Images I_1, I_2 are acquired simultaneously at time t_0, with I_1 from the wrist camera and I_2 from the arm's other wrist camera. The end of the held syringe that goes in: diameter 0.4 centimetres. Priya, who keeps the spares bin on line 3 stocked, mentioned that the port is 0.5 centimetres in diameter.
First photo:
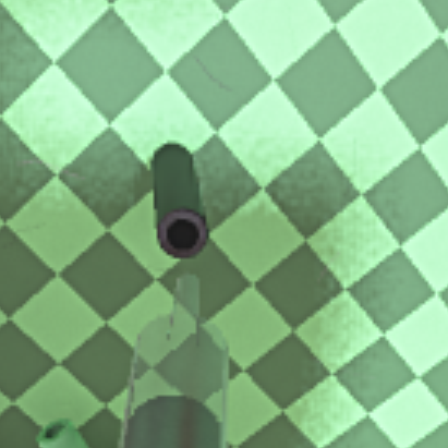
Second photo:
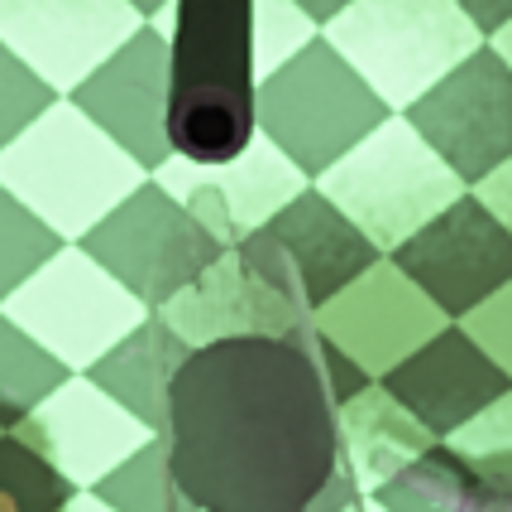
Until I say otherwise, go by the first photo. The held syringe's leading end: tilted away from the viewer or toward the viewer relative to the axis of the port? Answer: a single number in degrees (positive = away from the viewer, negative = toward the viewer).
-6
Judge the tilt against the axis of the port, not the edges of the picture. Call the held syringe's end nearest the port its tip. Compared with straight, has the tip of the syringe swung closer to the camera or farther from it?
closer
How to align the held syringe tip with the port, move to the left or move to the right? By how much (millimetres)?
0 mm
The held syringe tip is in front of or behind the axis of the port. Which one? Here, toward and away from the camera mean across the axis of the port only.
behind
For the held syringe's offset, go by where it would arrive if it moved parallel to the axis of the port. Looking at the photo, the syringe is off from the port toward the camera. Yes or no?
No
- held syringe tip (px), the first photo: [188, 283]
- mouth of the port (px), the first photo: [182, 234]
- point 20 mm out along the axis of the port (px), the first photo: [190, 286]
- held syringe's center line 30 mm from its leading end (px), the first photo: [176, 409]
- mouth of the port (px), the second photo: [209, 128]
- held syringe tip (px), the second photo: [206, 201]
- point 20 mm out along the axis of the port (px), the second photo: [205, 242]
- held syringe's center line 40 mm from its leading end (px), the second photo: [252, 448]
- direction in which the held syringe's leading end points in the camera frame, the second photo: [-0.20, -0.54, 0.82]
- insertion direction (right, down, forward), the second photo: [-0.10, -0.64, 0.76]
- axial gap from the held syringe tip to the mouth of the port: 16 mm
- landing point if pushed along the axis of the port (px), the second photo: [210, 114]
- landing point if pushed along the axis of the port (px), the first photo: [182, 243]
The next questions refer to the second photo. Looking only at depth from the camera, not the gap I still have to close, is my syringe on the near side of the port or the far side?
It's on the near side.
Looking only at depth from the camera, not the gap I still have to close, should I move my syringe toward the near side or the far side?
Toward the far side.
